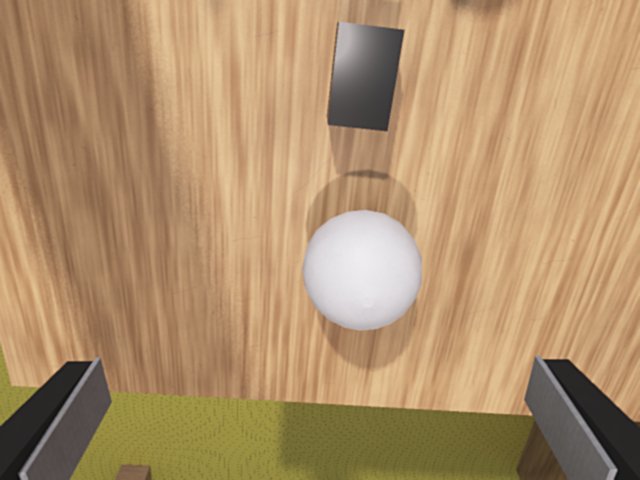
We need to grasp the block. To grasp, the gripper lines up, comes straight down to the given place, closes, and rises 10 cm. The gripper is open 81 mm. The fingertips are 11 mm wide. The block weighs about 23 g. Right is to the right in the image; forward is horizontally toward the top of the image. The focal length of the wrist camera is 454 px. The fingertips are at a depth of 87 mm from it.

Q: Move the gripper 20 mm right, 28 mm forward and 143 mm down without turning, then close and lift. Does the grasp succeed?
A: Yes
